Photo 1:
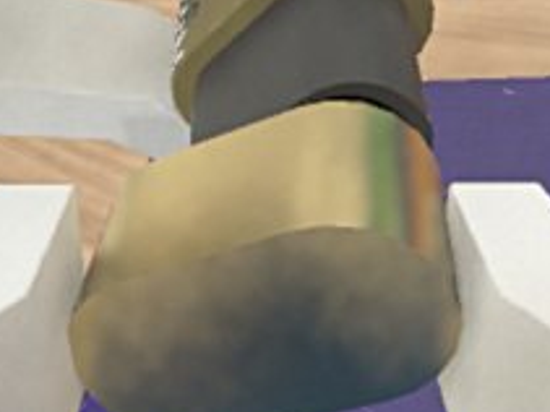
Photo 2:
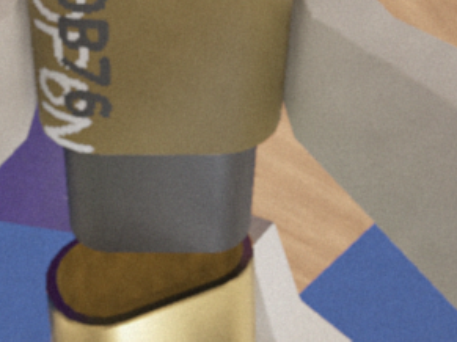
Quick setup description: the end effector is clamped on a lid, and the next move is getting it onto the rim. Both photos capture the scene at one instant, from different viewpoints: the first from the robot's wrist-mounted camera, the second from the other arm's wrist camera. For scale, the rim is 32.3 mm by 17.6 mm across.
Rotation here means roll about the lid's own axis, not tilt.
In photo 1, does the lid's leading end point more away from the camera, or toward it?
away
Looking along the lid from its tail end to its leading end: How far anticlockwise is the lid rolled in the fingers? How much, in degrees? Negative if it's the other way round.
25
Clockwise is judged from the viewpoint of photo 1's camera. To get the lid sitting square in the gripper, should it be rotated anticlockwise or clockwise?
clockwise
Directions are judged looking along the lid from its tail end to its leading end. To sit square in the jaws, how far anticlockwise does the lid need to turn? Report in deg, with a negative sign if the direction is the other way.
-25
